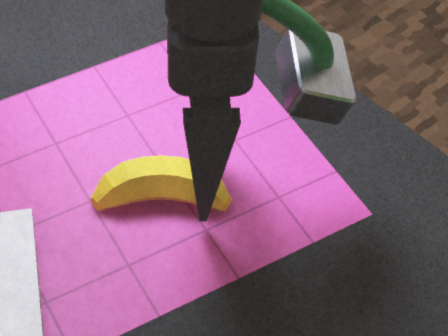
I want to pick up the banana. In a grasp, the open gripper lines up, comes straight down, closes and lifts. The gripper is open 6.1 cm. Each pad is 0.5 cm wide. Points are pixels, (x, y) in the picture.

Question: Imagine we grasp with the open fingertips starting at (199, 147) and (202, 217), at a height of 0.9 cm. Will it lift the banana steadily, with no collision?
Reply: Yes
